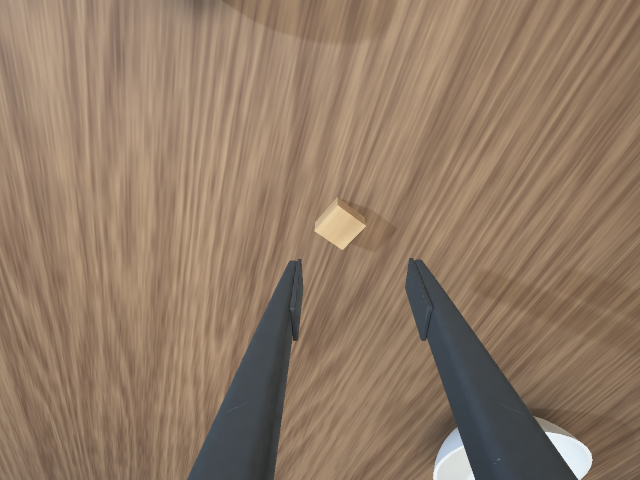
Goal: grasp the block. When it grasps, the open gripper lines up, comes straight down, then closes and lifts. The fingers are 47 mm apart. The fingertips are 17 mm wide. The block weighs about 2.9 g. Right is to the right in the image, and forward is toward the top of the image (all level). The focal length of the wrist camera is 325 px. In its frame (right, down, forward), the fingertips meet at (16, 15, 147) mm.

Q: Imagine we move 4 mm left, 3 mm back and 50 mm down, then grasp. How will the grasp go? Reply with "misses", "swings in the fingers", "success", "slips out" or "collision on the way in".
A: success

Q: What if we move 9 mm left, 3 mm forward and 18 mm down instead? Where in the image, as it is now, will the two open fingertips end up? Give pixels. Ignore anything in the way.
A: (286, 246) and (381, 245)

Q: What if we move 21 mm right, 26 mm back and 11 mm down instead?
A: (346, 302) and (436, 301)

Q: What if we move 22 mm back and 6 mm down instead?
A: (304, 300) and (398, 300)

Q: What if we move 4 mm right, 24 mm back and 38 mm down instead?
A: (314, 267) and (394, 266)

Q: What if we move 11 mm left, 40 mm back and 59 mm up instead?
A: (263, 459) and (393, 461)

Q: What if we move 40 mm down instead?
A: (307, 230) and (392, 229)

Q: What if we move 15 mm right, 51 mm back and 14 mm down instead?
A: (332, 331) and (415, 331)

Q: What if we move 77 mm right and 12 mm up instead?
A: (485, 294) and (601, 294)
